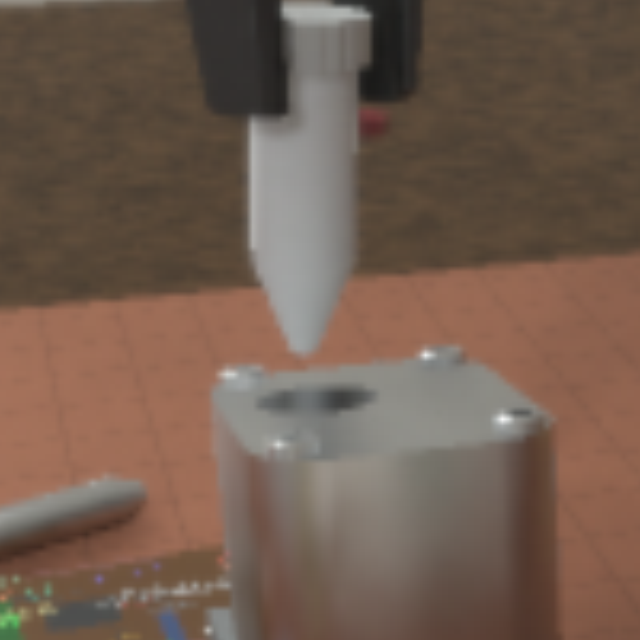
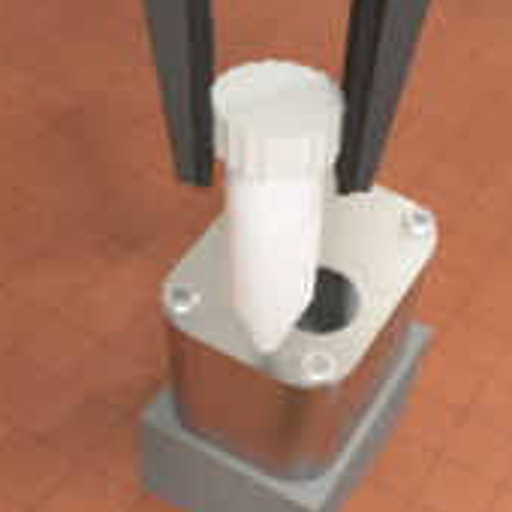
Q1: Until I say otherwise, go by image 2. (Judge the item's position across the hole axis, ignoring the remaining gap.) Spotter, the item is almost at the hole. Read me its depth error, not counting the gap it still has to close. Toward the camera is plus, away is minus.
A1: +14.7 mm
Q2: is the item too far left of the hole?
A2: yes
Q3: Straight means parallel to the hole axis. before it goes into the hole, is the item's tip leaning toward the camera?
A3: yes
